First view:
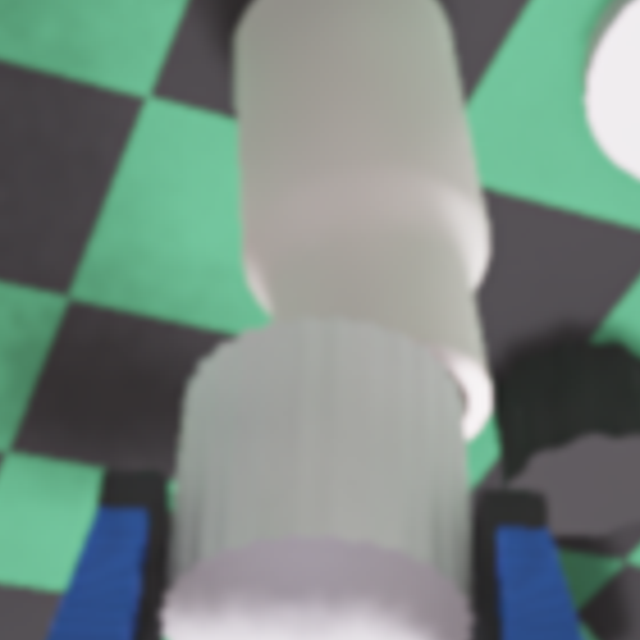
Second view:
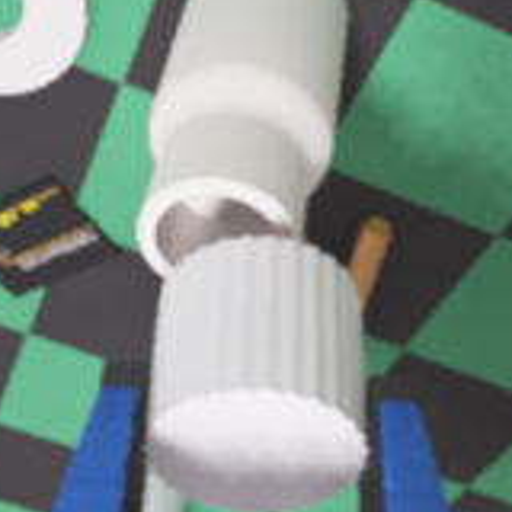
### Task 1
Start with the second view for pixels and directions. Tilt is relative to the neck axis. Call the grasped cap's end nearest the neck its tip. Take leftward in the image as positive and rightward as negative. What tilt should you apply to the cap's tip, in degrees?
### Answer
-5.6°
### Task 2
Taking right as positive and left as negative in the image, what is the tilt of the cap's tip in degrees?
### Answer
-5.6°
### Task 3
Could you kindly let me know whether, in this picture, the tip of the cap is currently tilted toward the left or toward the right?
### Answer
The tip is tilted toward the left.
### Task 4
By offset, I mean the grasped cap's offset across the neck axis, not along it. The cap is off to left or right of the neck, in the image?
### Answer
Right
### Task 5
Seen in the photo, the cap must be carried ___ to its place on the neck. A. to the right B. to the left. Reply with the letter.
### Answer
B
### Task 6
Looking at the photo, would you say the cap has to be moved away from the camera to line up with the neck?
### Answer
No
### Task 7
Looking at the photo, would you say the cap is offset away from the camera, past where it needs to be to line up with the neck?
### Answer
Yes
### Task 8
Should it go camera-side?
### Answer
Yes.
